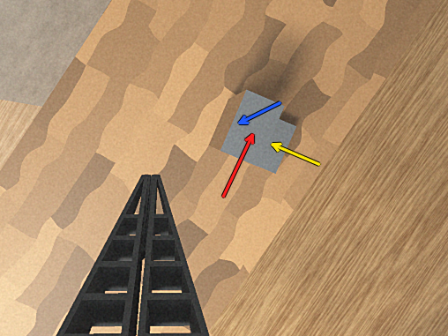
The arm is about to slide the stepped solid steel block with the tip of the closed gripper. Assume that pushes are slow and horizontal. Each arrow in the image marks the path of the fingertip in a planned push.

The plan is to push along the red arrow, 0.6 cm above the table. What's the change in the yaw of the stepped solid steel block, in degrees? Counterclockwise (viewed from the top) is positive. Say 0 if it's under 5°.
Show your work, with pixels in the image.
The push goes from [223, 196] to [252, 135].
In the image, it goes mostly up.
The center of mass is at [245, 130]. Projected to the push's height, it's at [238, 130].
The push's line passes right of the center of mass.
Pushing up, right of the center of mass, turns it counterclockwise.
Answer: 33
